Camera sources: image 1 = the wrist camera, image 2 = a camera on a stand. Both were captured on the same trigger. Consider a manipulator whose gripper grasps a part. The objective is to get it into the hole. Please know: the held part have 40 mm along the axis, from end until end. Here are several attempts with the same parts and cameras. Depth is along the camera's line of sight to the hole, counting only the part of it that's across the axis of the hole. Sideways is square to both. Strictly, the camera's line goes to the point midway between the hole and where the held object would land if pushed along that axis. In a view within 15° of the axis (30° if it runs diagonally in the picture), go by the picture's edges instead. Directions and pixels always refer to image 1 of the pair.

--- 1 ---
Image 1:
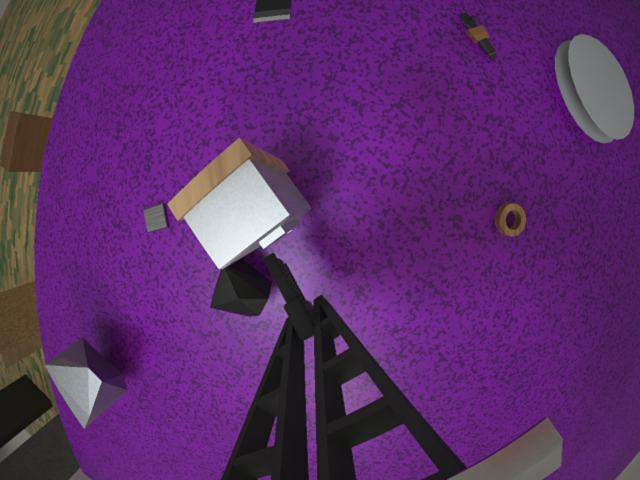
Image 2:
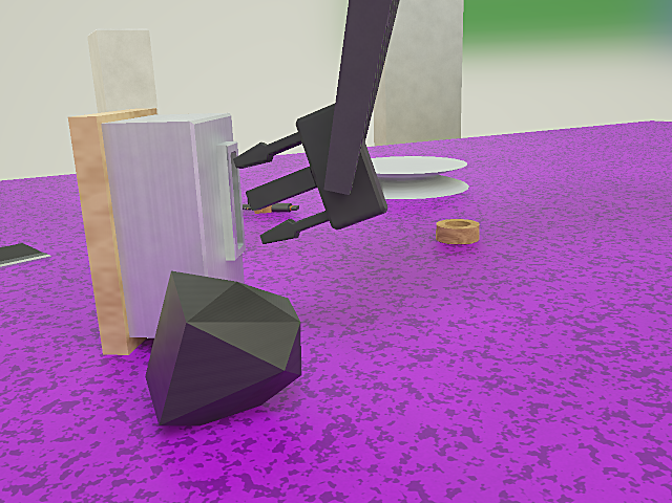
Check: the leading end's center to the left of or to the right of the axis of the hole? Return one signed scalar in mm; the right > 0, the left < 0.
-10.6
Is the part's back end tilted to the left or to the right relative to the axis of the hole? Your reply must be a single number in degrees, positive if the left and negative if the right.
8
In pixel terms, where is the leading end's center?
(276, 261)
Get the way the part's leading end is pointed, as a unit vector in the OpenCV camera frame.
[-0.48, -0.83, 0.27]

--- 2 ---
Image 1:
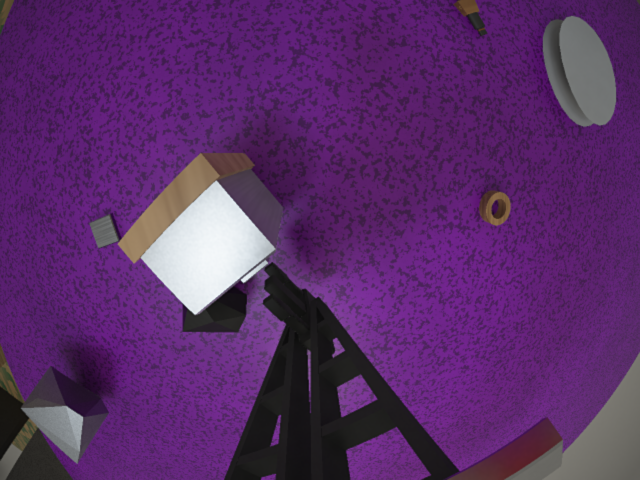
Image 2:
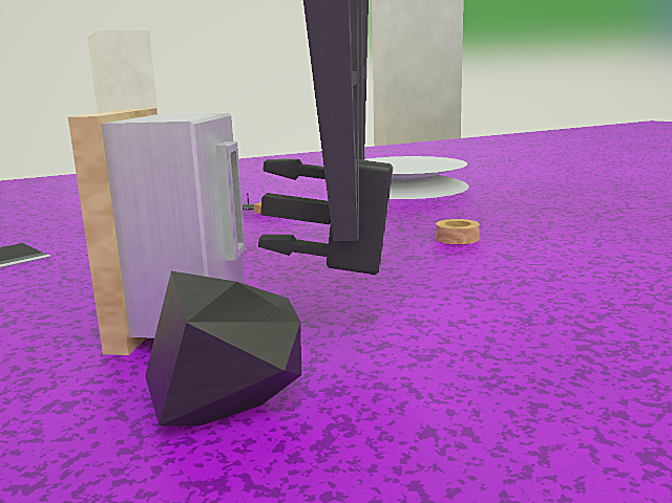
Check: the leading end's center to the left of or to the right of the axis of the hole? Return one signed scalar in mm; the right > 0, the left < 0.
-5.4
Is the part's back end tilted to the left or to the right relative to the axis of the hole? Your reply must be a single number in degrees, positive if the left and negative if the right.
-2
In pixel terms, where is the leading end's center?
(268, 281)
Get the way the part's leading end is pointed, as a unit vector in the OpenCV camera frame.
[-0.59, -0.69, -0.41]

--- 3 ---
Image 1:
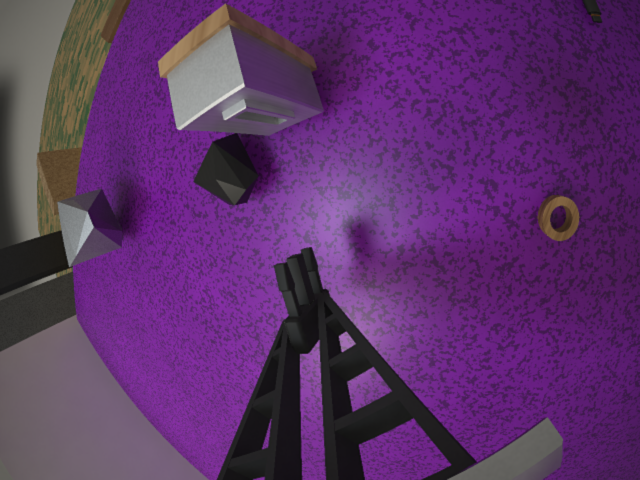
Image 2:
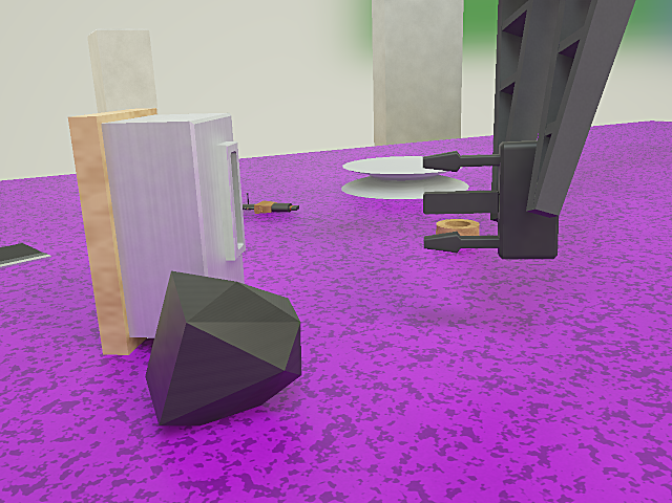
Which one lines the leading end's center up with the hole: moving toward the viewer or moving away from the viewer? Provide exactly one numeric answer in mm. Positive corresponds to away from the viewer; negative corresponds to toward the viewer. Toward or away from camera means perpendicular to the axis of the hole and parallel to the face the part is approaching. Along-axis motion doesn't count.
-2.7
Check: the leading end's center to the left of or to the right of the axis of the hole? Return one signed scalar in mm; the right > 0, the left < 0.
-3.9
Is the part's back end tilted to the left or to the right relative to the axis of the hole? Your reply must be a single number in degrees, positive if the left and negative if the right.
2
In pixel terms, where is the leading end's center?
(294, 255)
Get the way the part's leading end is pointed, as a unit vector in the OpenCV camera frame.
[-0.25, -0.96, -0.14]

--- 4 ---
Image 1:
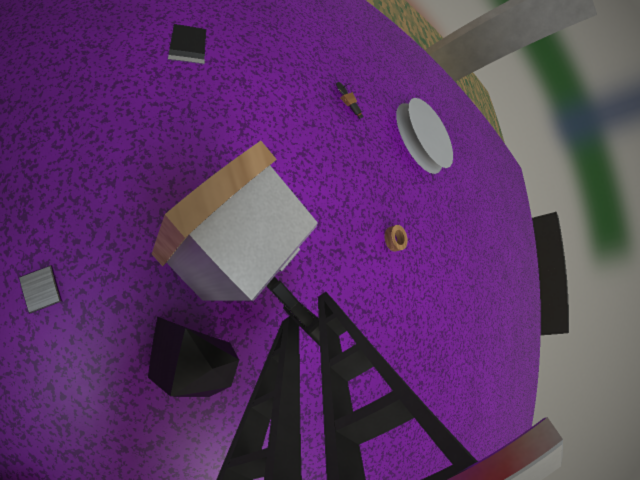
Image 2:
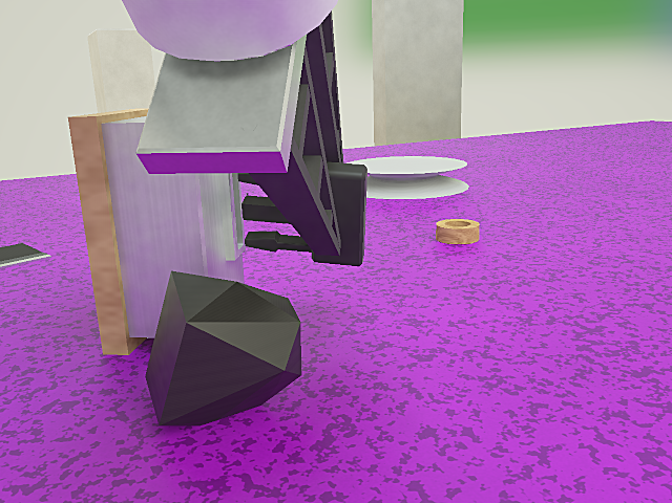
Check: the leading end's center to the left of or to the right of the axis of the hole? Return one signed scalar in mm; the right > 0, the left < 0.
-3.9
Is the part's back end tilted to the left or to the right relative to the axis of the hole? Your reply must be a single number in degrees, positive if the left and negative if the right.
2
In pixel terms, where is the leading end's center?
(267, 277)
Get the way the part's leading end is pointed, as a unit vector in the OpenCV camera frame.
[-0.56, -0.75, -0.35]

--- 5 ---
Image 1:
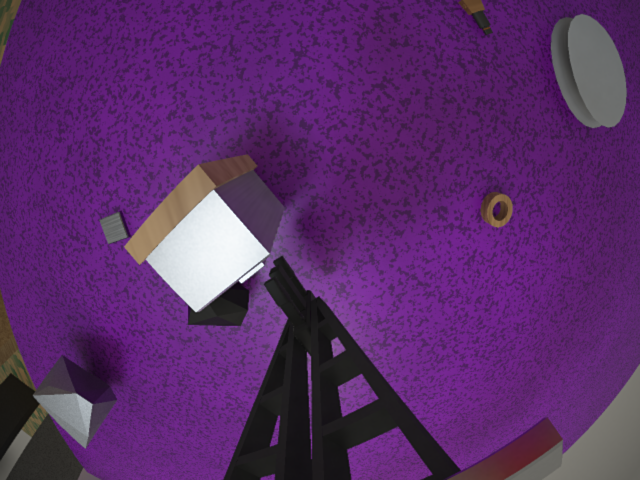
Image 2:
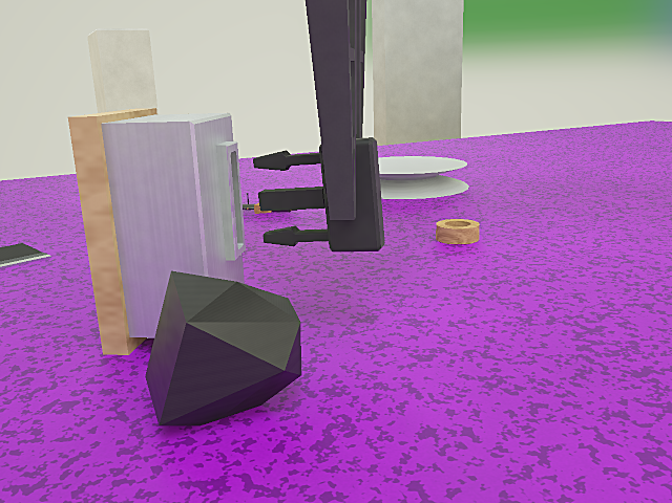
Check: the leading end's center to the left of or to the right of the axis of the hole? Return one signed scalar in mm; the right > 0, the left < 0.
0.4
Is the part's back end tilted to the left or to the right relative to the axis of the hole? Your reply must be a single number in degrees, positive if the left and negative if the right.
8
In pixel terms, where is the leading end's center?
(274, 268)
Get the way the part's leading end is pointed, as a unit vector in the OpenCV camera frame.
[-0.51, -0.83, -0.24]
